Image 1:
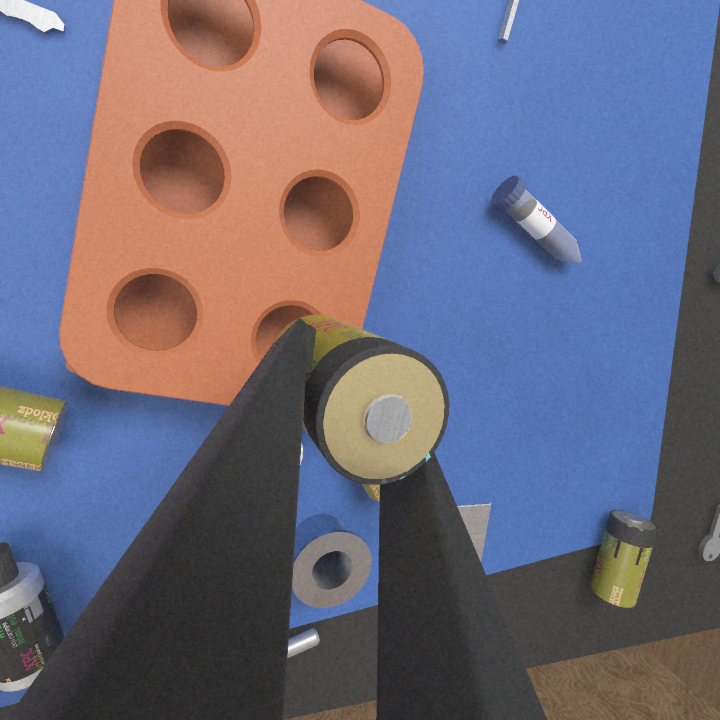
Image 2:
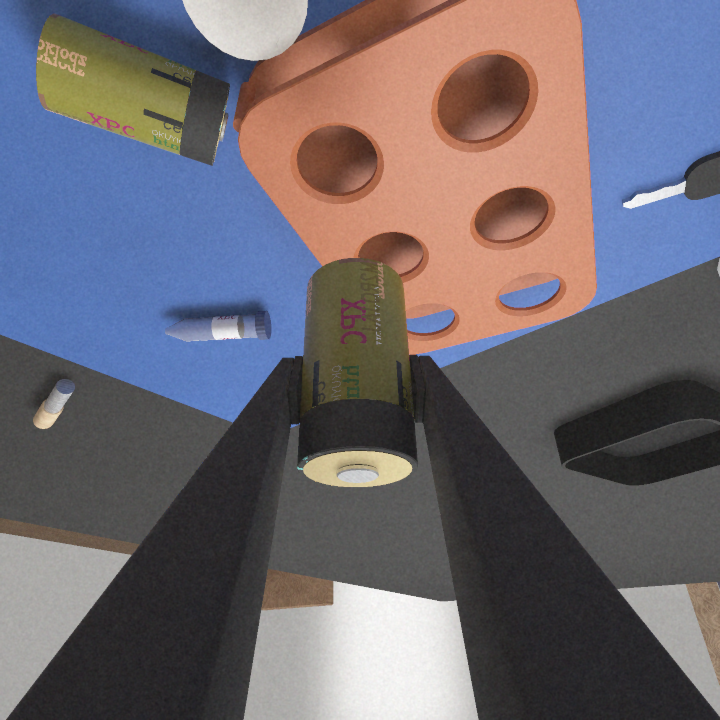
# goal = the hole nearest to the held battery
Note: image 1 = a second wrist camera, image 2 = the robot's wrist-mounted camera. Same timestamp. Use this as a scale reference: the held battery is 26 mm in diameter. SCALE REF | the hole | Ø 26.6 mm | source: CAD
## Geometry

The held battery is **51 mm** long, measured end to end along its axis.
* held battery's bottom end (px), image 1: (315, 361)
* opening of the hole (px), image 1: (291, 340)
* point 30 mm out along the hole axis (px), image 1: (311, 355)
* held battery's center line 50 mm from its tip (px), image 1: (386, 417)
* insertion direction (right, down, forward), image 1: [-0.34, -0.21, 0.92]
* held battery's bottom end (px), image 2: (355, 290)
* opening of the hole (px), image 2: (337, 166)
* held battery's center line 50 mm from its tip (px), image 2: (357, 470)
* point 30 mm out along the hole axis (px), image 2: (336, 231)
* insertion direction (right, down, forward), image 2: [-0.02, -0.85, 0.52]
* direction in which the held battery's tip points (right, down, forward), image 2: [-0.01, -0.85, 0.52]
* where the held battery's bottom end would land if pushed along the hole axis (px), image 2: (353, 165)
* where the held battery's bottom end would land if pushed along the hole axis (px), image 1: (279, 333)
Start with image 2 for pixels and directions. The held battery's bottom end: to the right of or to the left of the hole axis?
right
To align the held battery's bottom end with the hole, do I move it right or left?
left
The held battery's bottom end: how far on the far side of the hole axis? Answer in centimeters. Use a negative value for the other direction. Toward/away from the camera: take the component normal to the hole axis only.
0.0
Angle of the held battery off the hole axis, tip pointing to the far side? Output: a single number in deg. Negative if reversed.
0
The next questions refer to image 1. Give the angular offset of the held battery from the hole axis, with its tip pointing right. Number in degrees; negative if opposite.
0
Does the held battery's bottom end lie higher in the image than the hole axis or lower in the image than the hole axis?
higher
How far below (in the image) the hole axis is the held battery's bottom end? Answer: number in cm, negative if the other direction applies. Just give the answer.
-0.3
